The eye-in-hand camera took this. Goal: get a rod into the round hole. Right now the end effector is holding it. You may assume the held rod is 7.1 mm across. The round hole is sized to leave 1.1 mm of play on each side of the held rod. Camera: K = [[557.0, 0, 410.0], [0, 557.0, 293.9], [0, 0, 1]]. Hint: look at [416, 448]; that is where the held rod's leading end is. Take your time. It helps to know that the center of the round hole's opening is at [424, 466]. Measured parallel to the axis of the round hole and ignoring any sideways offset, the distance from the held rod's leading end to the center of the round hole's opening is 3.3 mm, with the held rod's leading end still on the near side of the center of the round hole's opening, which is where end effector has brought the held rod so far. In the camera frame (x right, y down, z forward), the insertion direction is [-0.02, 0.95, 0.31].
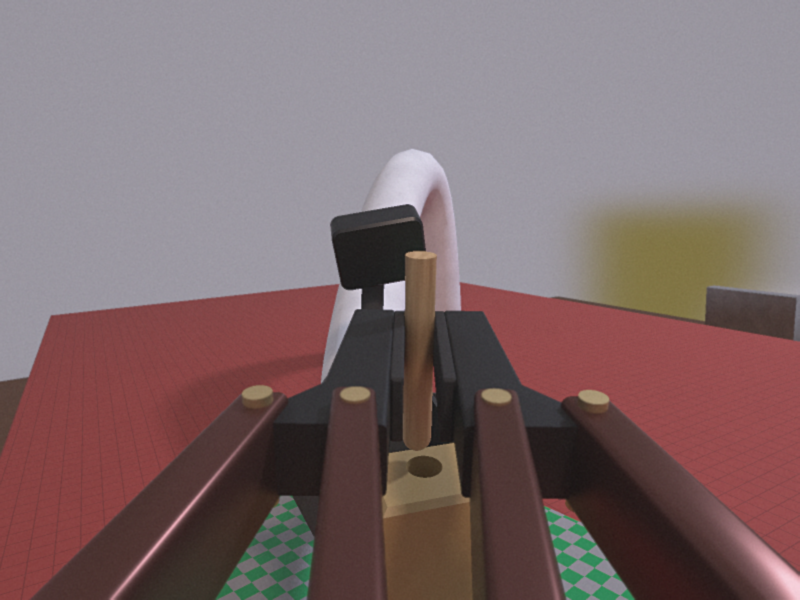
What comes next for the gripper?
Shift the rod 2 mm to the right and 3 mm nearer to the camera. Then guide it straight in.
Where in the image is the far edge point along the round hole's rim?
[424, 455]
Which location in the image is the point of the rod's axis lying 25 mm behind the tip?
[418, 357]
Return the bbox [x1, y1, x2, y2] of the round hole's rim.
[405, 455, 442, 477]
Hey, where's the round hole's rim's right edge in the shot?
[442, 467]
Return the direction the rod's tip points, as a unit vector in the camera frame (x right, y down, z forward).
[-0.02, 0.95, 0.31]
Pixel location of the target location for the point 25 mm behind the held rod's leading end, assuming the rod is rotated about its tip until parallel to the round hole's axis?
[418, 357]
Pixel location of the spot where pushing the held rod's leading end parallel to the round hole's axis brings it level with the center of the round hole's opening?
[416, 459]
